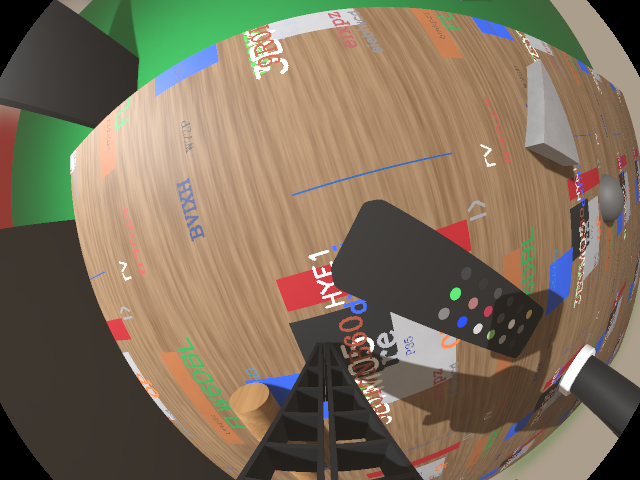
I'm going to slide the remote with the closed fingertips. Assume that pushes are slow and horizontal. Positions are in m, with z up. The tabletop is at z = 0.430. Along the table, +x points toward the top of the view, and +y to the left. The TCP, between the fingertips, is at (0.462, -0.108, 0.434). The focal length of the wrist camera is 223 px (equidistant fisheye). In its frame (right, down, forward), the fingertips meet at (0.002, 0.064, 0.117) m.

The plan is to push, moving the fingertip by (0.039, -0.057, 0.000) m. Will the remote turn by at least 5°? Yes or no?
Yes

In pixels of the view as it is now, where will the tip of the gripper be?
(428, 284)

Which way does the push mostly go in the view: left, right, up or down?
right

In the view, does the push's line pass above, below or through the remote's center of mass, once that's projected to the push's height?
Above it

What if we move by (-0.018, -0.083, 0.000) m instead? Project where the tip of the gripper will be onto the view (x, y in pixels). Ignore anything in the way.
(445, 360)

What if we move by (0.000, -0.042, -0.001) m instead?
(393, 345)
